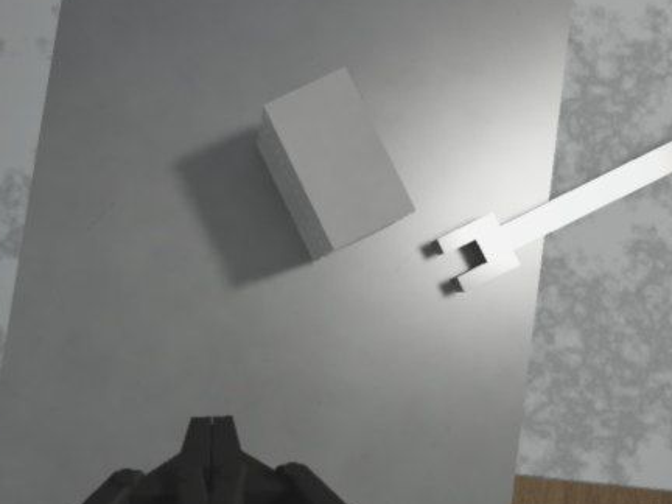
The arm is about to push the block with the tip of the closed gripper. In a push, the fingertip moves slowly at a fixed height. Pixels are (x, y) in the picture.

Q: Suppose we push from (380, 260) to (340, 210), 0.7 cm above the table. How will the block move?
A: It slides along with almost no turn.
